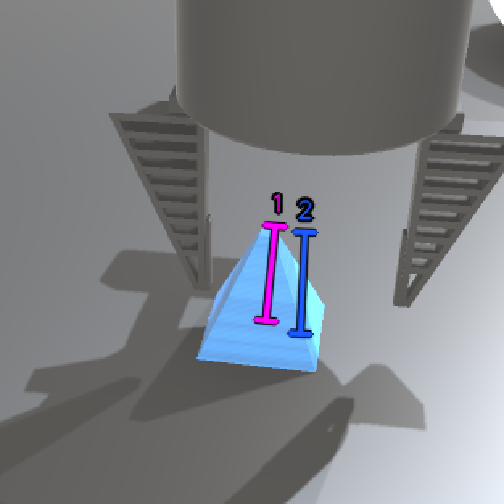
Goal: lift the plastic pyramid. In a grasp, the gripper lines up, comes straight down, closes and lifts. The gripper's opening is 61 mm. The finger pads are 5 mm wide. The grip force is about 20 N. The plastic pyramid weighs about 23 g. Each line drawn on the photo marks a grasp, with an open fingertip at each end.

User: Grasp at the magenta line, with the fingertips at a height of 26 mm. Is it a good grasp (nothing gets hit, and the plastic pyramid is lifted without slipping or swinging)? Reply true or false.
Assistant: true
